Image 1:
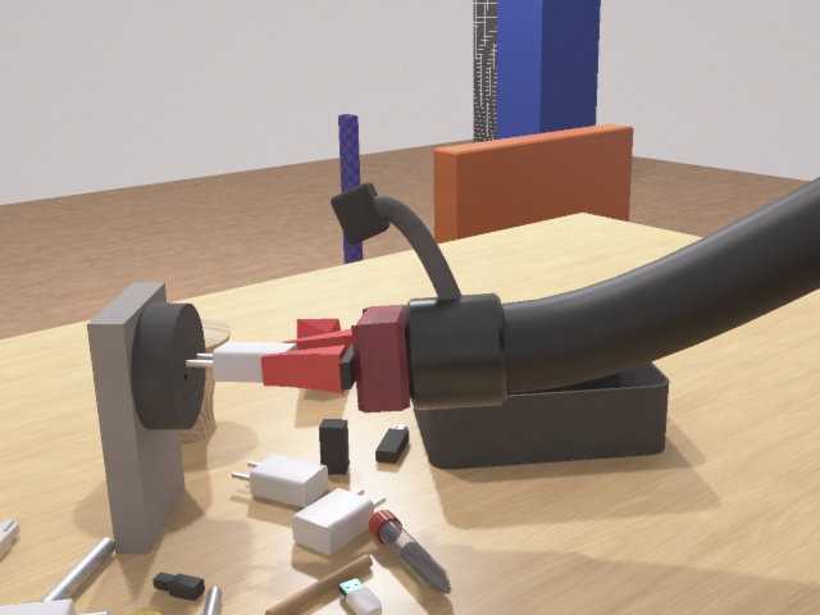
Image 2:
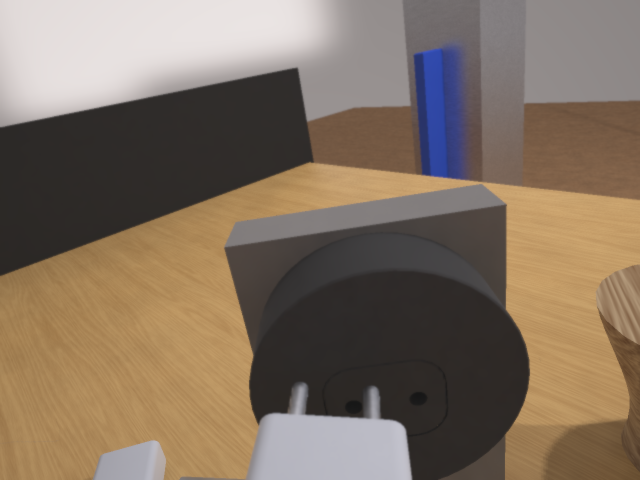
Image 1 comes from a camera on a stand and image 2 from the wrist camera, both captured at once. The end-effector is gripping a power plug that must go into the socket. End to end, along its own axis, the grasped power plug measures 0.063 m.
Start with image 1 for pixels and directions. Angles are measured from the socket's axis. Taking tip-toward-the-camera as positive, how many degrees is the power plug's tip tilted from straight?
-5 degrees
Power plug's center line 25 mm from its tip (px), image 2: (330, 469)
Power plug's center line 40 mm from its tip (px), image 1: (254, 362)

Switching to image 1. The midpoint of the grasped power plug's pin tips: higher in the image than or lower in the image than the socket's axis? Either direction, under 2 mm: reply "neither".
Higher

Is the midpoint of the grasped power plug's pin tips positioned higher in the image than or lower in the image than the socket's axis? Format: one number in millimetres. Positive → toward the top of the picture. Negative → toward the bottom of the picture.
7.3
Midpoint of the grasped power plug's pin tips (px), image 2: (335, 388)
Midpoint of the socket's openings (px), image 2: (385, 403)
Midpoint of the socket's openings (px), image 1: (189, 371)
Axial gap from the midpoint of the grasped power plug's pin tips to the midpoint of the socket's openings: 6.0 mm
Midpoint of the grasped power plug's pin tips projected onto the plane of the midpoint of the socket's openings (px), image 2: (334, 374)
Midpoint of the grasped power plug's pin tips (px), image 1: (191, 360)
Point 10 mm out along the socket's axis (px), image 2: (391, 429)
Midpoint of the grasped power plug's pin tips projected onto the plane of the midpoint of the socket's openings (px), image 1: (182, 360)
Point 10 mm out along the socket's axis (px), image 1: (205, 371)
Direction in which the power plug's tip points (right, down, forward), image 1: [-0.99, -0.02, 0.13]
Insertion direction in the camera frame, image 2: [-0.01, -0.40, 0.92]

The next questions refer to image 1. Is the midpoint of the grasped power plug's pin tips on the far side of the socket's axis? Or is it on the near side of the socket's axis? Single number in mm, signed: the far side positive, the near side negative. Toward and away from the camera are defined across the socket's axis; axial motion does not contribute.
-17.1

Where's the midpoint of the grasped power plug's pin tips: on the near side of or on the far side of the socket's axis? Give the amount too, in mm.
Near side, 17.1 mm

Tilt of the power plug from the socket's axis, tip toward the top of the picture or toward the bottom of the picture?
Up

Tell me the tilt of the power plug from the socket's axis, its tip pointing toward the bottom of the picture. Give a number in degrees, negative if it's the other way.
-2

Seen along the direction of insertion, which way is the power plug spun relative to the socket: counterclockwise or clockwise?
It's spun clockwise.

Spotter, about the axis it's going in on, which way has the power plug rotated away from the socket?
Clockwise
